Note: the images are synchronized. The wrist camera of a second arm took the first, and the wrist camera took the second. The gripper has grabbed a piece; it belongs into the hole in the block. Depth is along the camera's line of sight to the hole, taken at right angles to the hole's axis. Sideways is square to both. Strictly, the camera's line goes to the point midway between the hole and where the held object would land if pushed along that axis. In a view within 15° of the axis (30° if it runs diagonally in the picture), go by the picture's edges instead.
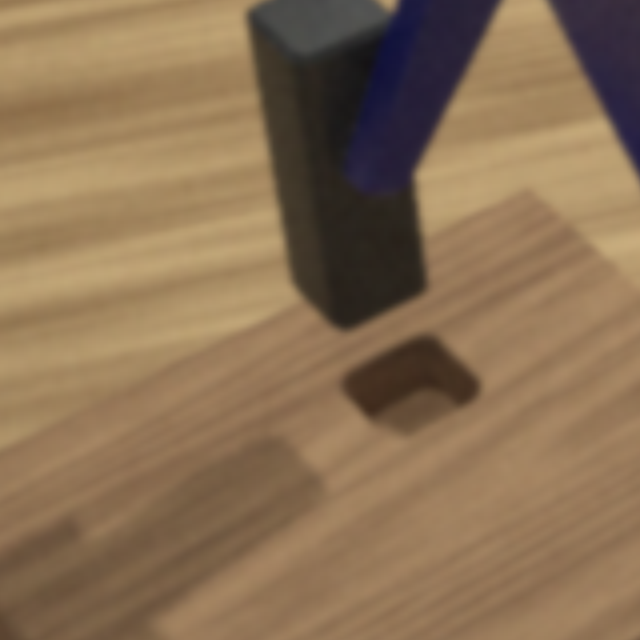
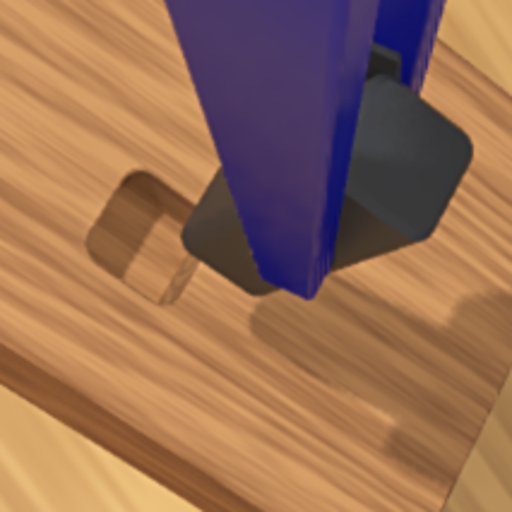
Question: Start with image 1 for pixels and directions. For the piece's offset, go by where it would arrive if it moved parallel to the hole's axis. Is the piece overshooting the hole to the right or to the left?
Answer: left
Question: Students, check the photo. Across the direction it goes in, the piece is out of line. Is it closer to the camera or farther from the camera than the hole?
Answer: Closer
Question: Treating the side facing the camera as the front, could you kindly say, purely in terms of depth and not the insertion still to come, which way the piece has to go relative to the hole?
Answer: Toward the back
